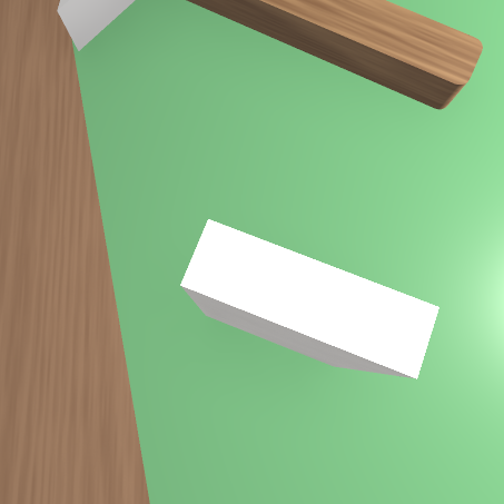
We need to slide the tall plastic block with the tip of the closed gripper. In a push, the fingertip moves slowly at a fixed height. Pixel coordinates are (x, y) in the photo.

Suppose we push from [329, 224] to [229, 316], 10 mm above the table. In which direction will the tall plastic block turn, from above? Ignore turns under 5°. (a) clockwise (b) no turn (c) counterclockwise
c
